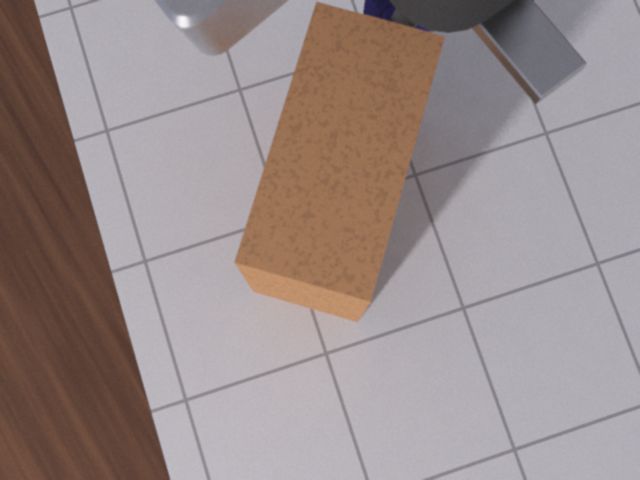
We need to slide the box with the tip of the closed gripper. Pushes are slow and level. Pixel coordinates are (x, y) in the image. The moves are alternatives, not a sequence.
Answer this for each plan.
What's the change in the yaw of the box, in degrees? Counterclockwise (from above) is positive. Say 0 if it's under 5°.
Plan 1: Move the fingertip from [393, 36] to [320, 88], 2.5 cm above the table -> 16
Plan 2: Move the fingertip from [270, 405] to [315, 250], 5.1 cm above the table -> 0
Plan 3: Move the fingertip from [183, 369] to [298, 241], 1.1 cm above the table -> 0
